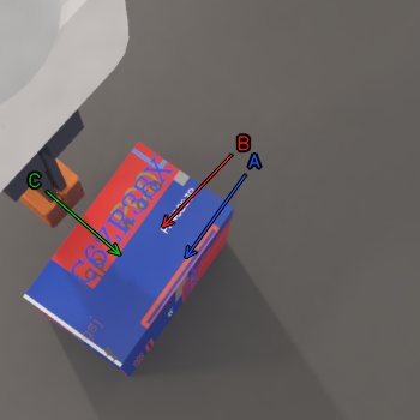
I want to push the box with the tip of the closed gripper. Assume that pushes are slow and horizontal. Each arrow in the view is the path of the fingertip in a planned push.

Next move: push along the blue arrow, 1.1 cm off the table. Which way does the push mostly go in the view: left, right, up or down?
down

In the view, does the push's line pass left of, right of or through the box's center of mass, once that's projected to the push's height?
Right of it

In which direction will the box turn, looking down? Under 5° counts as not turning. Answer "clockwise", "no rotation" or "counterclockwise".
clockwise
